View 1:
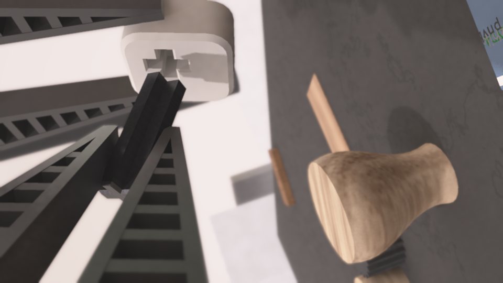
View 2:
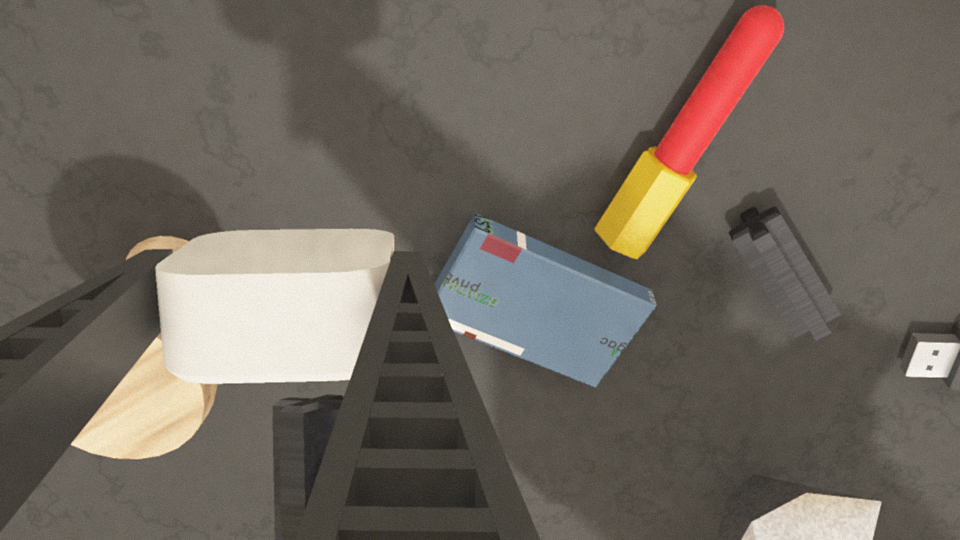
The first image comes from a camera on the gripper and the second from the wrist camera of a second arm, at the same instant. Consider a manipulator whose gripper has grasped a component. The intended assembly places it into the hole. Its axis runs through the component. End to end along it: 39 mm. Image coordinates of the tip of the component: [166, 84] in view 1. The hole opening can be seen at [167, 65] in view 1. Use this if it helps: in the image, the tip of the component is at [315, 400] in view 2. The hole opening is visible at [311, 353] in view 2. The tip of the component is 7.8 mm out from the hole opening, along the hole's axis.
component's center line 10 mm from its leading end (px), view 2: [316, 463]
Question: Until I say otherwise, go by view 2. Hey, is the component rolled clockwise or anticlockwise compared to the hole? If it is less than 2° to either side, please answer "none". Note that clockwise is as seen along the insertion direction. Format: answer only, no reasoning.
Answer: anticlockwise
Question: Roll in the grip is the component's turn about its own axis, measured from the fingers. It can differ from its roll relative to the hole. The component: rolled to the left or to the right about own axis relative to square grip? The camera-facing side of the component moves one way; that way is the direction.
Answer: left
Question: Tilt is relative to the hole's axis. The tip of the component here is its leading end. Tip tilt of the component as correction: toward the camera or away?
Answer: As correction, the tip should be tilted 12° toward the camera.
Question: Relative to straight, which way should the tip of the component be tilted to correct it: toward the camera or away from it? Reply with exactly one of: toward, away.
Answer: toward
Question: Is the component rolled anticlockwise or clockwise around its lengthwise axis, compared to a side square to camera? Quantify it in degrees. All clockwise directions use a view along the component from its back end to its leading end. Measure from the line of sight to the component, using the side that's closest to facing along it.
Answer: anticlockwise, 33°
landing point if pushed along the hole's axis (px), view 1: [169, 65]
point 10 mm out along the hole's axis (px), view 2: [313, 414]
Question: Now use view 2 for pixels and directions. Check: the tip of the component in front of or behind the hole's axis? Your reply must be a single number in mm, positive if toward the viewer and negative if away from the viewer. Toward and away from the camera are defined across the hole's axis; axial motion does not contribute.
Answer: -0.4
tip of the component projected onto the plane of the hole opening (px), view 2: [312, 352]
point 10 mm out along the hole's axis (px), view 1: [164, 90]
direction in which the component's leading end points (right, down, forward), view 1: [0.22, -0.83, 0.52]
